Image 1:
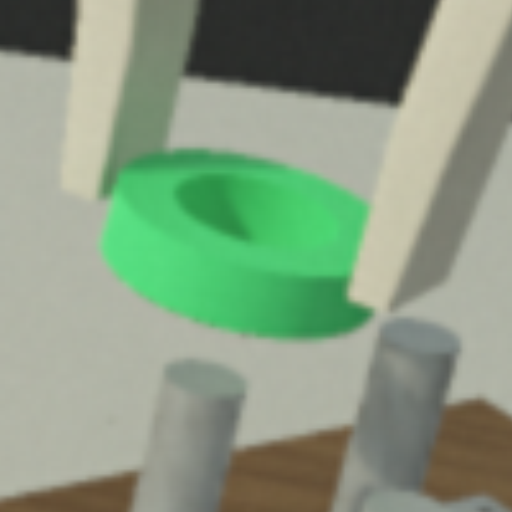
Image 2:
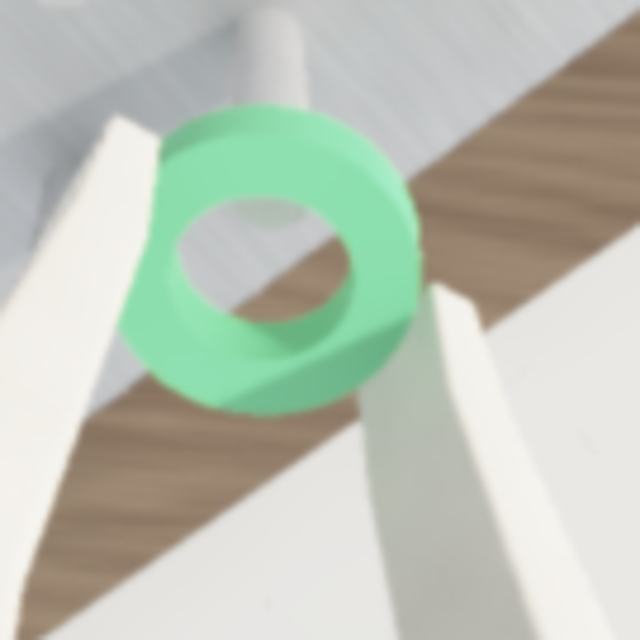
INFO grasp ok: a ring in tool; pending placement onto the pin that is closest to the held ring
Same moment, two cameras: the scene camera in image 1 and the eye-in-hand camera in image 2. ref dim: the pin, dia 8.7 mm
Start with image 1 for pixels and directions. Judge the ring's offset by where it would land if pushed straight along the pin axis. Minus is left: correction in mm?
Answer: -0.7 mm
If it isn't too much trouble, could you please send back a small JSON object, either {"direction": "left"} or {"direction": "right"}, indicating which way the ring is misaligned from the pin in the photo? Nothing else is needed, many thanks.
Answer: {"direction": "right"}
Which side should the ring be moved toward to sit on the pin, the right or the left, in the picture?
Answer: left
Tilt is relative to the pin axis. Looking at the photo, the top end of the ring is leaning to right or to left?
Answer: right
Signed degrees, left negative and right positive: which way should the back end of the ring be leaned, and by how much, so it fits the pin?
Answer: -3°
